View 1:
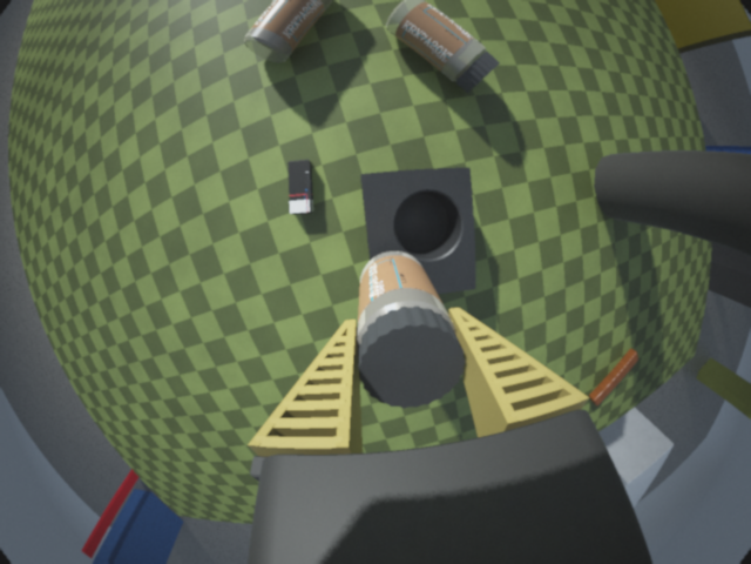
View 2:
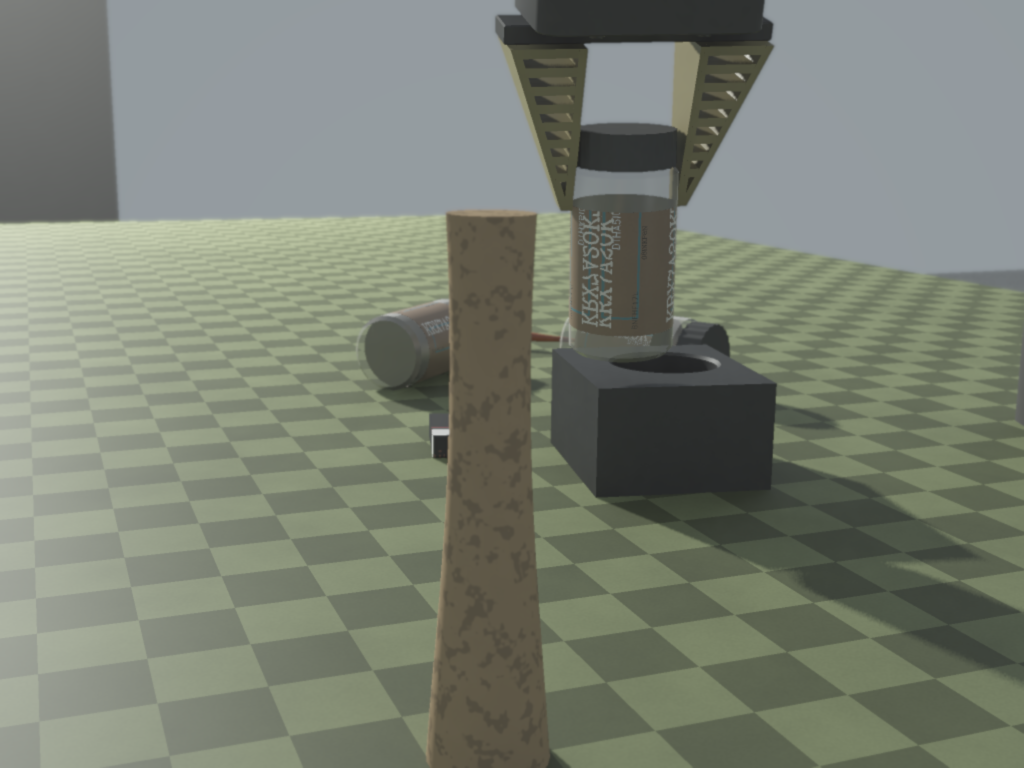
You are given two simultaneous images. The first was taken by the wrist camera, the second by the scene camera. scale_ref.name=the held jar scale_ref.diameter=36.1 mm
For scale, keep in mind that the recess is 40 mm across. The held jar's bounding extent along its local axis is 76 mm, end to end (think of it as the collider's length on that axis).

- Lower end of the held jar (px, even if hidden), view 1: [393, 281]
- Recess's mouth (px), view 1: [429, 225]
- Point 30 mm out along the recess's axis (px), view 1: [444, 230]
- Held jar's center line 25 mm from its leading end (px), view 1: [397, 301]
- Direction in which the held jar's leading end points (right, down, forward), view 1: [-0.03, -0.37, 0.93]
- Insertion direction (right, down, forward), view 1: [-0.05, -0.27, 0.96]
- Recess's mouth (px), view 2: [664, 362]
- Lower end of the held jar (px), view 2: [620, 348]
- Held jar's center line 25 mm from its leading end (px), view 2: [621, 279]
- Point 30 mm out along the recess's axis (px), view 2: [667, 283]
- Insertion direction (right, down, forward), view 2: [-0.01, 0.98, 0.21]
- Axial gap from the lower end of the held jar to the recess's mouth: 10.9 mm
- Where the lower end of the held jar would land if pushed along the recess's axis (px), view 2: [619, 379]
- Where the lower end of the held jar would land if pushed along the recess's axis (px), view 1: [391, 276]
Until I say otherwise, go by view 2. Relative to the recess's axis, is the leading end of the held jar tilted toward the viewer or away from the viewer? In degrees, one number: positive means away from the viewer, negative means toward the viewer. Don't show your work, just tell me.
6
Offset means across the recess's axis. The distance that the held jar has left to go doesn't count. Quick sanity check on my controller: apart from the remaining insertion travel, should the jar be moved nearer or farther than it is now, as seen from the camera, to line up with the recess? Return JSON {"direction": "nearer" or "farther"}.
{"direction": "farther"}
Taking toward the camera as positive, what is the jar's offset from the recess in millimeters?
33.9 mm
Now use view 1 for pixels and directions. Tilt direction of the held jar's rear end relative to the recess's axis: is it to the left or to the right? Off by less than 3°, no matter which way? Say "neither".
neither
